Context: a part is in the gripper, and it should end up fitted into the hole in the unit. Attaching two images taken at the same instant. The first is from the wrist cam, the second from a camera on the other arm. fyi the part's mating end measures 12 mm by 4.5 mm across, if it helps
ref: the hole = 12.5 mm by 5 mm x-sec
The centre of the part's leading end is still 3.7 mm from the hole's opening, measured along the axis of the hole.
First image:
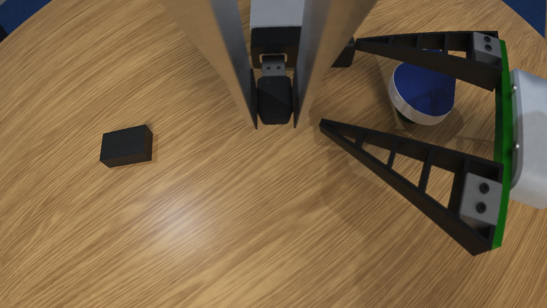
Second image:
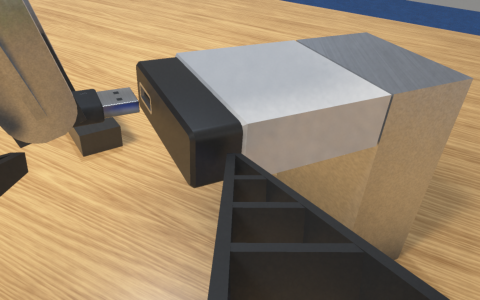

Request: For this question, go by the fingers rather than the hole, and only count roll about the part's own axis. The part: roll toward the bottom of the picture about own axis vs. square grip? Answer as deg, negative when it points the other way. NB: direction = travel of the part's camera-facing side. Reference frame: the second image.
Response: 0

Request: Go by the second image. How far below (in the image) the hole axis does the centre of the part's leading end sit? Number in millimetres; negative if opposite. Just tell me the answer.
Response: 0.0

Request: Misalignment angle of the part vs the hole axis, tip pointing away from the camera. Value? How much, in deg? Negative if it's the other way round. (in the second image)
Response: 0
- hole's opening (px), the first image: [273, 58]
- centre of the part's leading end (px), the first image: [273, 63]
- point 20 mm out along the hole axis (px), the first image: [274, 86]
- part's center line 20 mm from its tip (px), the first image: [274, 92]
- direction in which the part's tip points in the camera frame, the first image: [-0.03, -0.91, 0.42]
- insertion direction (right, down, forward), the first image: [-0.03, -0.91, 0.42]
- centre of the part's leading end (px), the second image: [134, 99]
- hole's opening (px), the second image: [145, 97]
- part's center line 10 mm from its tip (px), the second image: [105, 103]
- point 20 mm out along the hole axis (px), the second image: [86, 106]
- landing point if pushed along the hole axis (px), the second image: [145, 97]
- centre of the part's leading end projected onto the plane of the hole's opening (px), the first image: [273, 58]
